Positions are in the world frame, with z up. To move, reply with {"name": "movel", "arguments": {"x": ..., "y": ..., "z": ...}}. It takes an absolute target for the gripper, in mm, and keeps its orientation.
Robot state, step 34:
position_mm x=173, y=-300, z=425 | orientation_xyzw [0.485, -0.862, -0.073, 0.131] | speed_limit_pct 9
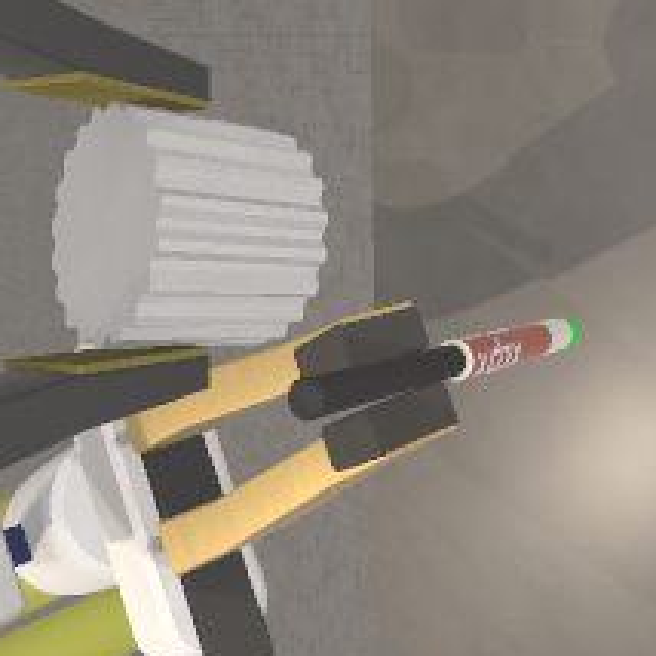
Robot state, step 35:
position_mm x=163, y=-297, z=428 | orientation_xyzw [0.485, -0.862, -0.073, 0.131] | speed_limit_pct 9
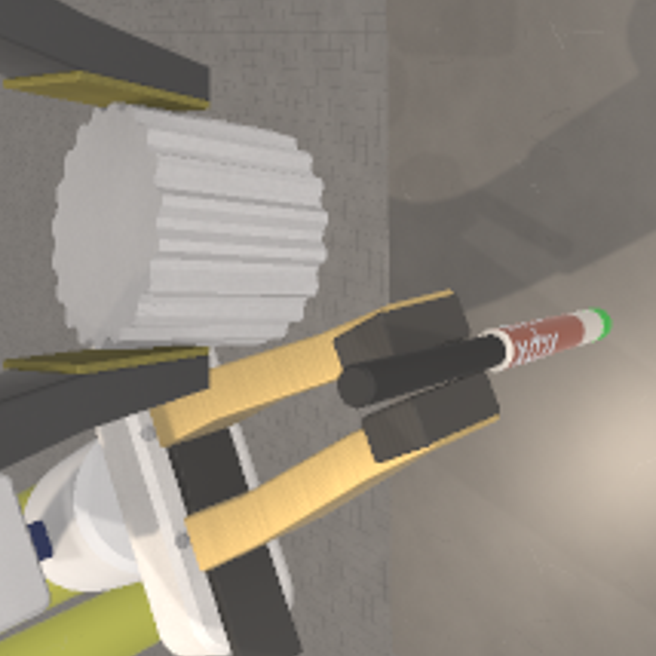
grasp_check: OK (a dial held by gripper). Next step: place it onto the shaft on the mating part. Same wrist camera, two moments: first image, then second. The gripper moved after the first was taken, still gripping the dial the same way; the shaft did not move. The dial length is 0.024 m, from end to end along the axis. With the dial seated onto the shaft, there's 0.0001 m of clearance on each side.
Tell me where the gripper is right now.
x=163, y=-297, z=428
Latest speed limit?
9%
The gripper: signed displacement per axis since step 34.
x=-10, y=3, z=3
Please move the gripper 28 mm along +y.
{"name": "movel", "arguments": {"x": 163, "y": -269, "z": 428}}
